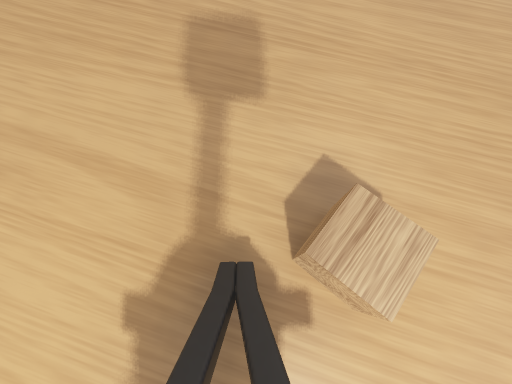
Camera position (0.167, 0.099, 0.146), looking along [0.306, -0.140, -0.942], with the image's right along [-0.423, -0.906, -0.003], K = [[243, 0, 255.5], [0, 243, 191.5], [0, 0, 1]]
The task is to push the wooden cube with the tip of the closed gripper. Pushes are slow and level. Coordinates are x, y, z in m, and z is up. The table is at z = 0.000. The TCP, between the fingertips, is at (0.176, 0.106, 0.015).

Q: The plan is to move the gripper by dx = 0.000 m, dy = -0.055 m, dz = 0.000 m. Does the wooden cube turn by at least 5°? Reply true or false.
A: true

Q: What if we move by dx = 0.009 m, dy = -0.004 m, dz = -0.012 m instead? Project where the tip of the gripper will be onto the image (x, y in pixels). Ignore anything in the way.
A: (237, 251)

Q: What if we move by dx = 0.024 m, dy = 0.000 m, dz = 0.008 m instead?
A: (216, 223)

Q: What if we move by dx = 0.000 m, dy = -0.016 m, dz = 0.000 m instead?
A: (265, 255)

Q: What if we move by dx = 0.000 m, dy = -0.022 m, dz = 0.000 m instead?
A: (275, 250)

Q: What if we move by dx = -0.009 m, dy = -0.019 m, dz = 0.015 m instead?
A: (281, 267)
